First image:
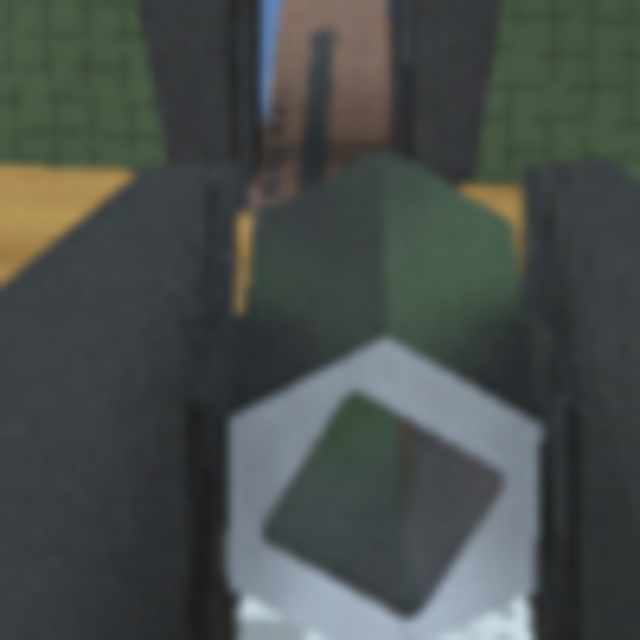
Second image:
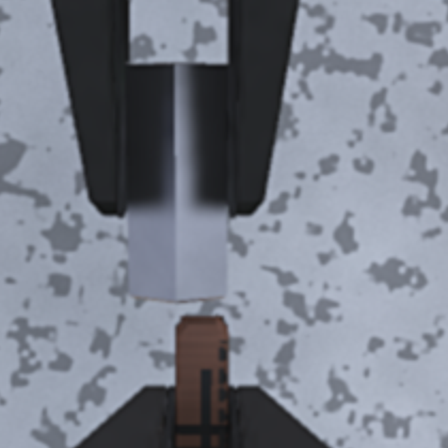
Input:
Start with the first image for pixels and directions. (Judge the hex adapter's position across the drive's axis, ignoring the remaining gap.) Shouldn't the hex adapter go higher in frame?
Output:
No

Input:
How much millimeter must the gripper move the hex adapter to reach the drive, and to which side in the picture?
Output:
2.6 mm to the left

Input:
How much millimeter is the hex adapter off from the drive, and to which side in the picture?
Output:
2.6 mm to the right

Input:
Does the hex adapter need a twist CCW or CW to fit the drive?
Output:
It needs a 31° twist CCW.

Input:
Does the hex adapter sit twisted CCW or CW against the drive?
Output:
It sits twisted 31° CW.

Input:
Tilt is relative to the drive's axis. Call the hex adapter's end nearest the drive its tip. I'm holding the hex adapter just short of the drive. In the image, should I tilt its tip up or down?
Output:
Down

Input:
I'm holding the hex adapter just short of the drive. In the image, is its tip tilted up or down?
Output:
Up
